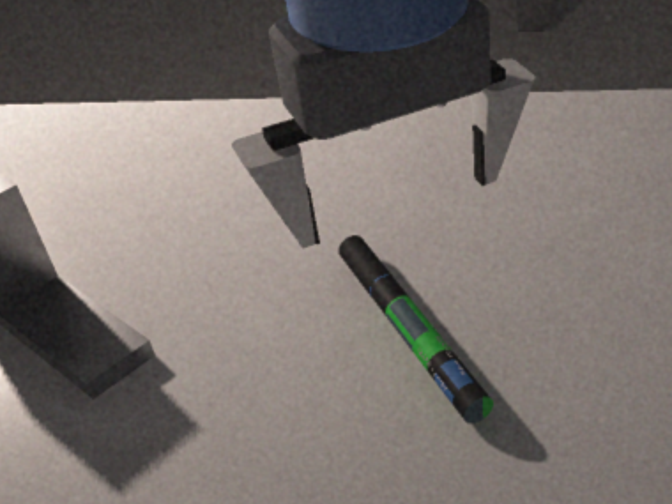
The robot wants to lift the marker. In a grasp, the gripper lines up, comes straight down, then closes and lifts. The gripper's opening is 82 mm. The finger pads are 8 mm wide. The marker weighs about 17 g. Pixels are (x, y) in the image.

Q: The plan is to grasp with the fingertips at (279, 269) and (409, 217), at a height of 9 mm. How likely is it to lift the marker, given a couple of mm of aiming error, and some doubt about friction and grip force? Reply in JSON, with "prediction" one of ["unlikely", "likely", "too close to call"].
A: {"prediction": "unlikely"}
